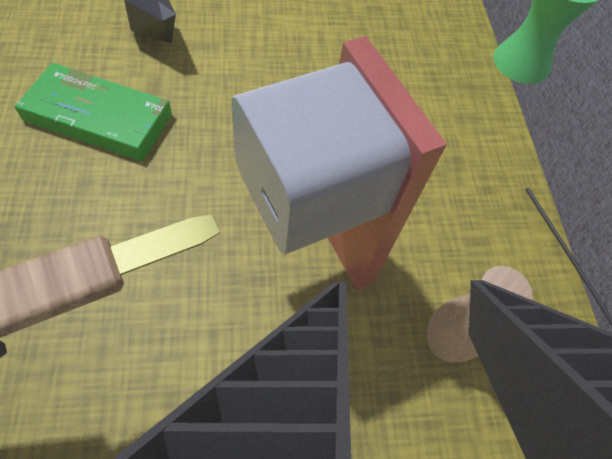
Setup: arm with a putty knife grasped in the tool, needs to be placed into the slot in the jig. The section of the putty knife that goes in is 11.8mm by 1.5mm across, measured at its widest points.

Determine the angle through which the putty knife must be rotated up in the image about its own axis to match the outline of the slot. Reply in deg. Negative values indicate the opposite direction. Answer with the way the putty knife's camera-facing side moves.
0.0
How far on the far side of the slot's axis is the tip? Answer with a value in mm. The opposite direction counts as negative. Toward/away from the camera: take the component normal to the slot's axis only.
0.0
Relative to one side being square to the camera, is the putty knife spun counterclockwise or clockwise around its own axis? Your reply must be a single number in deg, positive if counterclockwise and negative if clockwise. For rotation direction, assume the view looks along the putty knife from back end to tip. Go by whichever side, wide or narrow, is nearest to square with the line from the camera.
+28.6
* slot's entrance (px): (269, 203)
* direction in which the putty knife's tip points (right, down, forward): [0.89, -0.35, 0.28]
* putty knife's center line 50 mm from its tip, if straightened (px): (85, 272)
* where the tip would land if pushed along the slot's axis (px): (269, 203)
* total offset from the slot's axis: 0.0 mm
